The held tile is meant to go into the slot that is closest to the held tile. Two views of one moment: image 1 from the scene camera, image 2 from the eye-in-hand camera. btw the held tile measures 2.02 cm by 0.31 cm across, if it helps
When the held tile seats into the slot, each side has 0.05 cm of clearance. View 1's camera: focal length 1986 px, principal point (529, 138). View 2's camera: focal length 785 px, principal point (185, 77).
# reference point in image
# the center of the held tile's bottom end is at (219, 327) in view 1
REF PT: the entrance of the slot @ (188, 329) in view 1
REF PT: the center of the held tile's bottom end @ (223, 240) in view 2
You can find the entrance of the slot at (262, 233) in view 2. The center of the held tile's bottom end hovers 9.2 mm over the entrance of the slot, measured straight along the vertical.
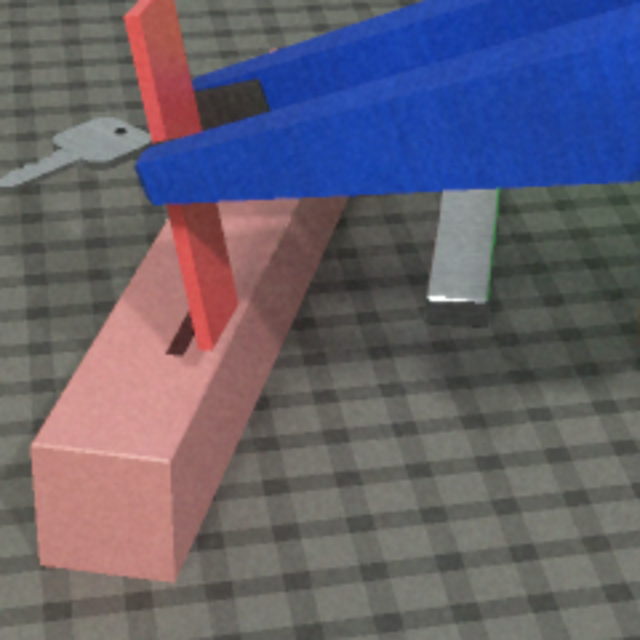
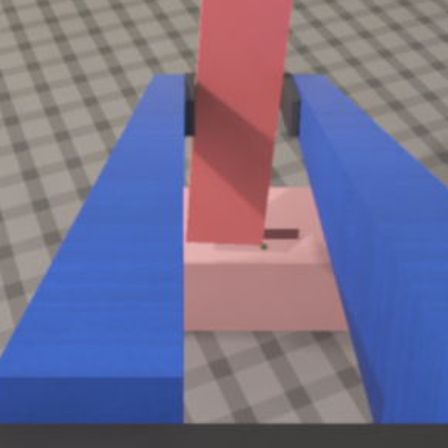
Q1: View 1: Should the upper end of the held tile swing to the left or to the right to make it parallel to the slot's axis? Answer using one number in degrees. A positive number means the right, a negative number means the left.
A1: 10
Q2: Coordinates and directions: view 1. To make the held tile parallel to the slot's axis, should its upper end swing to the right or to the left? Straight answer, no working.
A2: Right
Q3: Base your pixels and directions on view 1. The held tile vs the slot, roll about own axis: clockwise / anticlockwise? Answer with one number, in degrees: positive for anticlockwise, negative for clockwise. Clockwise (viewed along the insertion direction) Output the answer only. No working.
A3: 0
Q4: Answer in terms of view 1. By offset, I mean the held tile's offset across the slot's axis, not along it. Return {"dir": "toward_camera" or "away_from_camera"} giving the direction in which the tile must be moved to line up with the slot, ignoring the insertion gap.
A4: {"dir": "away_from_camera"}
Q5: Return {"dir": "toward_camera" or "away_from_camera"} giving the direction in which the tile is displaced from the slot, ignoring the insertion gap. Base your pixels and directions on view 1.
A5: {"dir": "toward_camera"}
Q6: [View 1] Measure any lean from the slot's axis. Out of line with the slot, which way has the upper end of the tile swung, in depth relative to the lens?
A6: Away from the lens
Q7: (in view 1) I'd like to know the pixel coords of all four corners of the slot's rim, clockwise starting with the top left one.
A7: (192, 303), (210, 305), (183, 356), (164, 354)
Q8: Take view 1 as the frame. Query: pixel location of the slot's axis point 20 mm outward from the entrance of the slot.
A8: (185, 251)
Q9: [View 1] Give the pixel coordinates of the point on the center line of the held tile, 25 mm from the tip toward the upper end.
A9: (196, 222)
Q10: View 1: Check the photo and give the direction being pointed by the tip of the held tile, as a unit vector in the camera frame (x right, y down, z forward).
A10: [0.13, 0.91, 0.38]
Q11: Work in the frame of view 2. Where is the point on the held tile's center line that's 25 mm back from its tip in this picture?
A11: (231, 160)
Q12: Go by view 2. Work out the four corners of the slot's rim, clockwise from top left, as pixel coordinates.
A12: (224, 228), (299, 228), (300, 239), (225, 239)
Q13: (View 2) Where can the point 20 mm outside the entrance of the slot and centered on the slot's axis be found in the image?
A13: (266, 183)
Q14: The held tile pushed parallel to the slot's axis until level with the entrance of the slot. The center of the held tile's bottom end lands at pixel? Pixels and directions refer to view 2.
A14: (222, 263)
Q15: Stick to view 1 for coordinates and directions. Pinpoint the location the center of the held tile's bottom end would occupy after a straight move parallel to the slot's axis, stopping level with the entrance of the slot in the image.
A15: (220, 363)
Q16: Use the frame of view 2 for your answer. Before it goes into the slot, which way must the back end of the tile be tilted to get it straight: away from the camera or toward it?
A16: The back end must be tilted 11° toward the camera.
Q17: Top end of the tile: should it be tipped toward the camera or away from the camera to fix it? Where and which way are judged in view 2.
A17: toward
